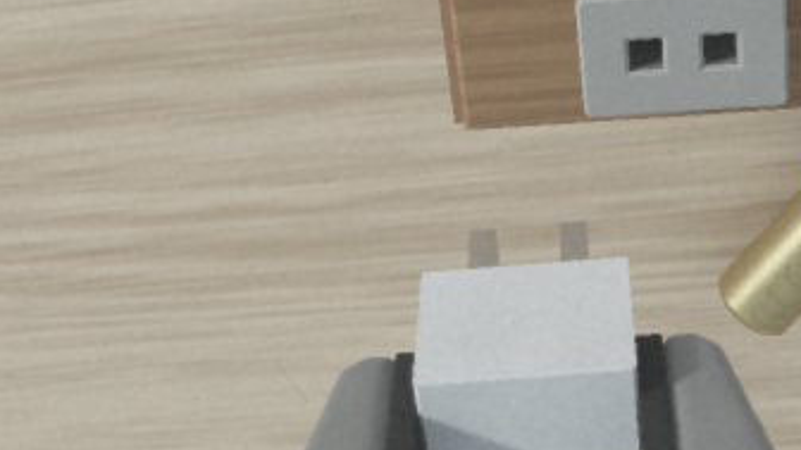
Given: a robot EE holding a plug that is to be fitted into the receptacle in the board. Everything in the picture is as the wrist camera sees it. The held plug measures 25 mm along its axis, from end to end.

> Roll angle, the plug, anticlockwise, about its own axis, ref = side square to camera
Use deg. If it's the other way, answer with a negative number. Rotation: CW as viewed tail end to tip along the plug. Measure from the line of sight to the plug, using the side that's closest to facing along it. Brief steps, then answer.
Across its tip, its midline runs from [470, 241] to [587, 232]
Square to the camera, that would run from [470, 237] to [587, 236]
So it's rolled about 5° anticlockwise
Final answer: 5

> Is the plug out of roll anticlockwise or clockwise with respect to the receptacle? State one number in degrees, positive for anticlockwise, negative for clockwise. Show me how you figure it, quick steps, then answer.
Across its tip, its midline runs from [470, 241] to [587, 232]
Matched to the receptacle, that would run from [470, 241] to [587, 232]
So it's rolled about 0°
Final answer: 0

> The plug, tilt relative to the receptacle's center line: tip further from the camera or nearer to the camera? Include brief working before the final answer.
Tip at [529, 236]
20 mm back along its center line: [529, 378]
If it were straight, that would be at [519, 367]
The difference has a component of 10.8 px further from the camera
At about 10.27 px/mm, that's 10.8 / 10.27 = 1.1 mm
Its tail end leans asin(1.1 / 20) = 3° that way, so its tip points nearer to the camera
Final answer: nearer

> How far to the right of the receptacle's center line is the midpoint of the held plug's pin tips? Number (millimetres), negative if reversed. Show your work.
Tip at [529, 236], receptacle at [683, 54]
Gap along the axis ≈ 38.0 mm
Pushed straight in, it lands at [542, 53]
Its miss has a component of 140.5 px to the left
Scale that way ≈ 9.34 px/mm
Offset = 140.5 / 9.34 = 15.0 mm
Final answer: -15.0

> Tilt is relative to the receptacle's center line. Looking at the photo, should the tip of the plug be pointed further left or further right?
It should be pointed further right.

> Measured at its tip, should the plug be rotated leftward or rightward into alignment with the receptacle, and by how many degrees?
Rightward, 2°

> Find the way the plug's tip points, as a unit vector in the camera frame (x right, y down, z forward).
[0.01, -0.57, 0.82]

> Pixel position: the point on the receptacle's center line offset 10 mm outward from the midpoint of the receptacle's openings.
[686, 96]
